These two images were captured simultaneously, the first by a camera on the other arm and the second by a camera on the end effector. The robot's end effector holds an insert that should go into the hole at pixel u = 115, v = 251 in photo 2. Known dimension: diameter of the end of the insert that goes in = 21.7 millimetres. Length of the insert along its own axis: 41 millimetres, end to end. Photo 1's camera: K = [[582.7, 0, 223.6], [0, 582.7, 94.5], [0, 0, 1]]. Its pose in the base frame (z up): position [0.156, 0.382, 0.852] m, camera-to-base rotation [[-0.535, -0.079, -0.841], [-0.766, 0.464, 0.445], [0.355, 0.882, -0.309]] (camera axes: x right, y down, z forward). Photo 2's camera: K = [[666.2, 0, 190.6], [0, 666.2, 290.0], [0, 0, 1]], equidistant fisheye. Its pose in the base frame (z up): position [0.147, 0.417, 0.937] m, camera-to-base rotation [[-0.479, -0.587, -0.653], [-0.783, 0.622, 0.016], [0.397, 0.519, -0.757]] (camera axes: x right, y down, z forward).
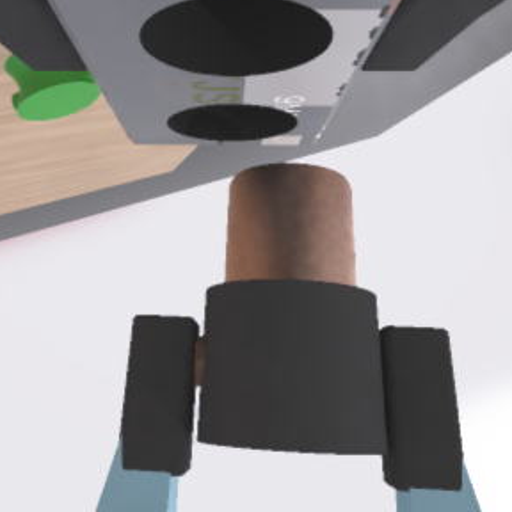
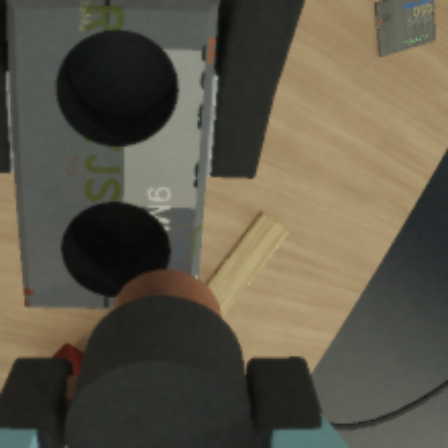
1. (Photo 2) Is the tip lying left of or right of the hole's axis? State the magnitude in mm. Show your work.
Tip at [166, 318], hole at [115, 251]
Gap along the axis ≈ 8.1 mm
Pushed straight in, it lands at [166, 295]
Its miss has a component of 51.7 px right
Scale that way ≈ 4.91 px/mm
Offset = 51.7 / 4.91 = 10.5 mm
=> Right, 10.5 mm

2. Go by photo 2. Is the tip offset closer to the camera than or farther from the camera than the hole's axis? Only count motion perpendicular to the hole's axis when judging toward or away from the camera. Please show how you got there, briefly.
Photo 2: tip at [166, 318], hole at [115, 251]
Photo 1: tip at [289, 184], hole at [232, 124]
Let g be the gap along the axis, d the offset away from photo 2's camera, and s the offset to the right in photo 2
s ≈ 10.5 mm
In photo 2 it looks 12.1 mm out along the axis: 0.5 g + 0.87 d - 0.07 s = 12.1
In photo 1 it looks 10.7 mm out along the axis: 0.96 g + 0.28 d + 0.01 s = 10.7
Solving: g = 8.1 mm, d = 10.1 mm
=> Farther

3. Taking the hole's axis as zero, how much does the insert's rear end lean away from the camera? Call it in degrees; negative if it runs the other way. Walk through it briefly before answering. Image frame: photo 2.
If it were straight, the insert would be seen about 35° from end-on
It's seen about 27° from end-on
Its rear end leans 35 - 27 = 8° closer to the camera, so its tip points farther from the camera
=> -8

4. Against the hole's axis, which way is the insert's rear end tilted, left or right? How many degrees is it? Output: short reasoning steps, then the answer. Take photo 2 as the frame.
Tip at [166, 318]
30 mm back along its center line: [161, 402]
If it were straight, that would be at [169, 424]
The difference has a component of 9.6 px left
At about 6.24 px/mm, that's 9.6 / 6.24 = 1.5 mm
Its rear end leans asin(1.5 / 30) = 3° that way, so its tip points right
=> Left, 3 degrees

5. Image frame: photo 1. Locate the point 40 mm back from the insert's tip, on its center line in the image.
[290, 442]

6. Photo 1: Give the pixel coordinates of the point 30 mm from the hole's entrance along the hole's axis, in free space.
[233, 315]

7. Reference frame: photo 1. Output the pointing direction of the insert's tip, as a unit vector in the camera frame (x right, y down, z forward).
[0.05, -0.88, 0.47]

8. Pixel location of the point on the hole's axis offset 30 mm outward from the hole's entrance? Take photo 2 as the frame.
[106, 343]

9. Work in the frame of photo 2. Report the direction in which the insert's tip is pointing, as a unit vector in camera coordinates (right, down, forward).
[0.00, -0.41, 0.91]

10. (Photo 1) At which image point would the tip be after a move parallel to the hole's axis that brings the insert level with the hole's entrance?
[287, 140]

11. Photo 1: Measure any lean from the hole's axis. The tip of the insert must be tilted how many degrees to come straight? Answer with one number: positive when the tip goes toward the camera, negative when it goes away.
+9°

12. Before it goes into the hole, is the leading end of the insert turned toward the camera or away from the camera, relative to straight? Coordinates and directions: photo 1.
away

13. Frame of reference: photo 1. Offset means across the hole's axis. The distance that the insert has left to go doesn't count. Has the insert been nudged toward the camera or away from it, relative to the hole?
Away from it

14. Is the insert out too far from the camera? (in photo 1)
Yes
